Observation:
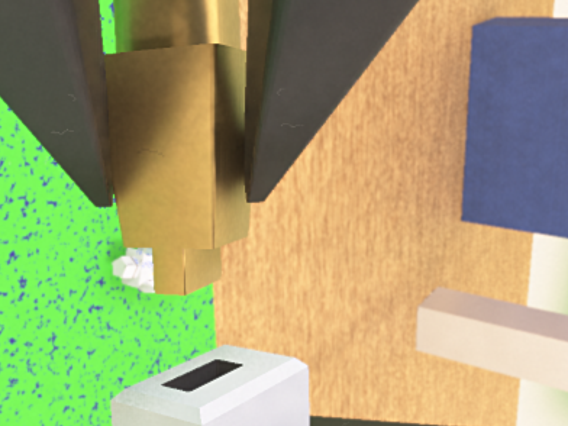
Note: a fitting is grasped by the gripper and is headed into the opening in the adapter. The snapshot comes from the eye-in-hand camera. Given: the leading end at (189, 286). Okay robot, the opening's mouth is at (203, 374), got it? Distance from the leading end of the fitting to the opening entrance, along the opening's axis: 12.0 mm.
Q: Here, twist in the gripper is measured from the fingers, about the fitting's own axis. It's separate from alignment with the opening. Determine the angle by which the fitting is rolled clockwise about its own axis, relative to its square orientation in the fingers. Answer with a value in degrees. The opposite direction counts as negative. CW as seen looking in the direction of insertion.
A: 25.4

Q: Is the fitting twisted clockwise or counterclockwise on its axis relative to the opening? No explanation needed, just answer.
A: counterclockwise

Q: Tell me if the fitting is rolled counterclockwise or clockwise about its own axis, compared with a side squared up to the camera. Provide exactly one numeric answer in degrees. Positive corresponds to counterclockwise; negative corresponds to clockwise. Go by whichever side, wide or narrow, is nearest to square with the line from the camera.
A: -25.0

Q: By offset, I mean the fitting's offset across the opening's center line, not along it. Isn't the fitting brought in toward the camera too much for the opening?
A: Yes

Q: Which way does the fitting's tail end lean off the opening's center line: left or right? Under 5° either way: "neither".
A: neither

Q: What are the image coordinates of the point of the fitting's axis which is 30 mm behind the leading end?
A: (179, 38)

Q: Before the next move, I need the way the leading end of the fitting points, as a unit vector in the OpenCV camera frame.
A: [0.04, 1.00, 0.08]

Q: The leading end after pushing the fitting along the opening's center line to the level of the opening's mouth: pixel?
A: (193, 380)
